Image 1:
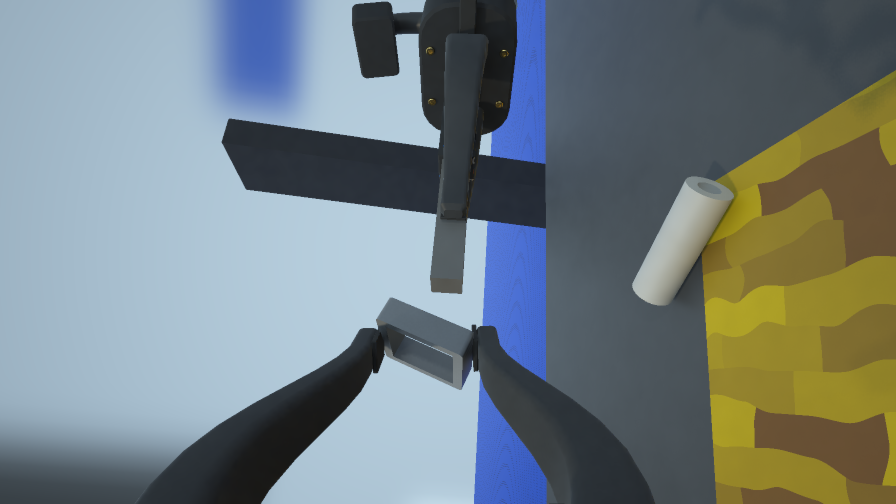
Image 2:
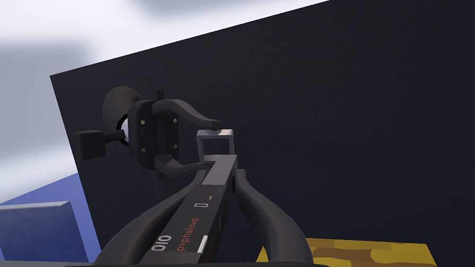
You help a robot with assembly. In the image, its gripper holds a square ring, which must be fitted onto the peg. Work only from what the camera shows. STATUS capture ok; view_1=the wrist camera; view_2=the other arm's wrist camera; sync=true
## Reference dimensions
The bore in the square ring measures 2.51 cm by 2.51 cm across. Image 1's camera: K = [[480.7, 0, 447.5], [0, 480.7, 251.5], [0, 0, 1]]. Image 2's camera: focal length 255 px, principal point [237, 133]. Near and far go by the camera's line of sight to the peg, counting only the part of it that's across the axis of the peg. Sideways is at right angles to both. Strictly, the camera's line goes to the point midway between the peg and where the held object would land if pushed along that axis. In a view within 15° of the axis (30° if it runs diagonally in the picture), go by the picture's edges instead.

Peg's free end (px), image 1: [446, 286]
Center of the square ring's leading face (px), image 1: [432, 334]
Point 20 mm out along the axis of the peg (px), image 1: [442, 330]
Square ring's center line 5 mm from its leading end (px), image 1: [426, 345]
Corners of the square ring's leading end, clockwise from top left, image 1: [389, 295], [474, 331], [471, 369], [398, 336]
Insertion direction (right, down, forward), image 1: [0.07, -0.85, 0.51]
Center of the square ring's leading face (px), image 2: [215, 150]
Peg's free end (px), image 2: [228, 162]
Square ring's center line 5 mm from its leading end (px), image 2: [216, 146]
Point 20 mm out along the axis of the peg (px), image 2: [232, 155]
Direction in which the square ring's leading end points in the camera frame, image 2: [-0.03, 0.54, -0.84]
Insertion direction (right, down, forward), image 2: [-0.11, 0.20, -0.97]
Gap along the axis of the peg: 28.0 mm
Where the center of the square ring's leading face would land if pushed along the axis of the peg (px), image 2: [208, 159]
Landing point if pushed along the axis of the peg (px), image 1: [438, 267]
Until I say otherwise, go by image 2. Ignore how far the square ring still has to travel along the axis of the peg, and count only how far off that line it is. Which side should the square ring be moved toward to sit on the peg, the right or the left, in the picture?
right
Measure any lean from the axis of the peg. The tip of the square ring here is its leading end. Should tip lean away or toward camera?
toward
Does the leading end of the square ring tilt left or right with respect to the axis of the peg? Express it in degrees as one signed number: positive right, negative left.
+14
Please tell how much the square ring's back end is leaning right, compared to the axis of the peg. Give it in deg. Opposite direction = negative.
-14
